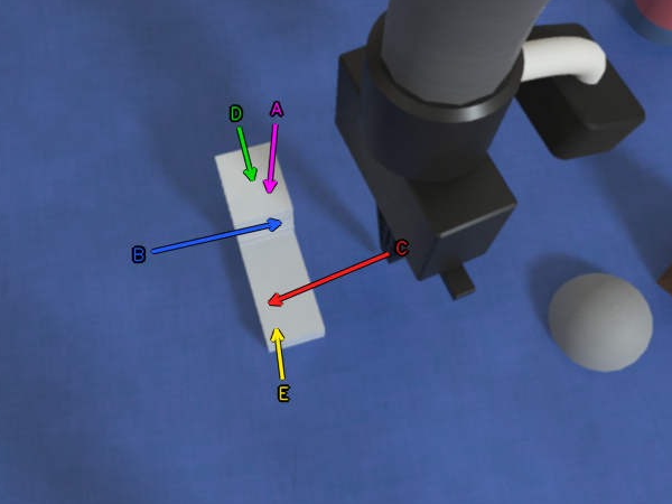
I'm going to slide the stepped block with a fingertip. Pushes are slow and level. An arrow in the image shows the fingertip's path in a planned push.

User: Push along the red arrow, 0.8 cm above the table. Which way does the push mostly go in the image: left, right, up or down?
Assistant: left

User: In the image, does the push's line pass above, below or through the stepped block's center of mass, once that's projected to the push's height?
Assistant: Below it

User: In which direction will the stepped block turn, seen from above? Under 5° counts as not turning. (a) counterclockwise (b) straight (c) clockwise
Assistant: c
